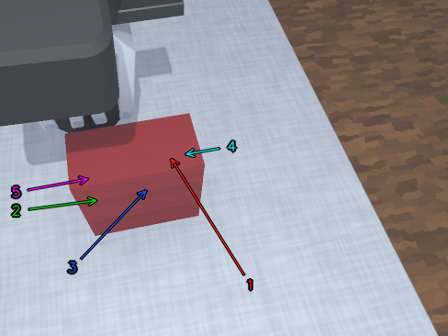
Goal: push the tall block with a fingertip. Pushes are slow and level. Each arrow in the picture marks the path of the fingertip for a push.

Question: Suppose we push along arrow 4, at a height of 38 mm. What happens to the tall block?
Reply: It slides along with almost no turn.
